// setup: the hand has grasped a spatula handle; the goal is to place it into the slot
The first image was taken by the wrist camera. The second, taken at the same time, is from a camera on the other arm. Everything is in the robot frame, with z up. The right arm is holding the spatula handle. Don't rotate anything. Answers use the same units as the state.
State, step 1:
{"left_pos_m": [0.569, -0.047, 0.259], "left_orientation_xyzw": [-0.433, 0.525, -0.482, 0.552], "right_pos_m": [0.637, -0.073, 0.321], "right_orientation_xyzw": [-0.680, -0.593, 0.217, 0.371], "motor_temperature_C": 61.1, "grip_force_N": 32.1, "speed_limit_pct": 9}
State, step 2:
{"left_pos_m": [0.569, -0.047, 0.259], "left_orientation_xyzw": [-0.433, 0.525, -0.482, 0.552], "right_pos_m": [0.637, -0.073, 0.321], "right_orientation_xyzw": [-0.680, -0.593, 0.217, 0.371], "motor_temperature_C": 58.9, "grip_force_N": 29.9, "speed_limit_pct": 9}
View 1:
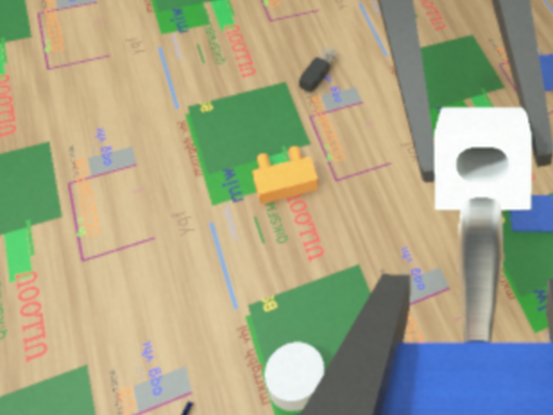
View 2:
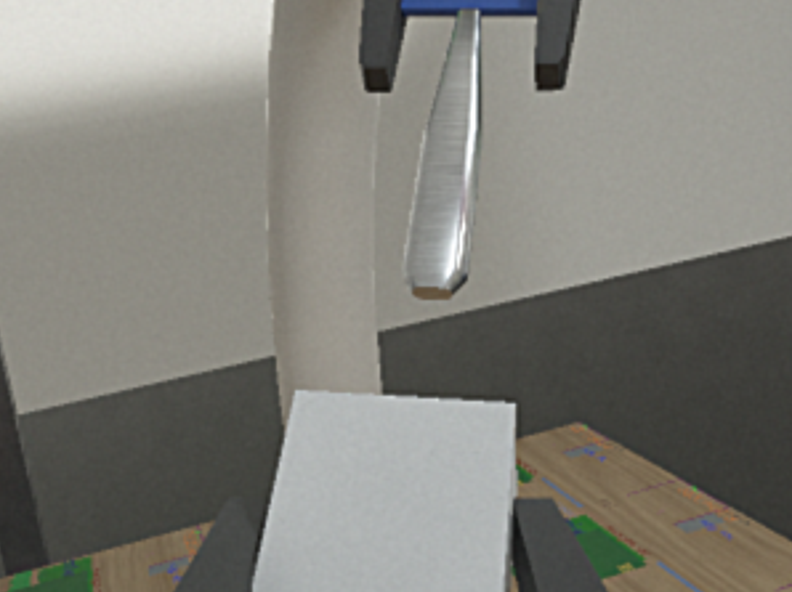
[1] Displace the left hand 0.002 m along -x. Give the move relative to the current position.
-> [-0.002, 0.000, 0.000]
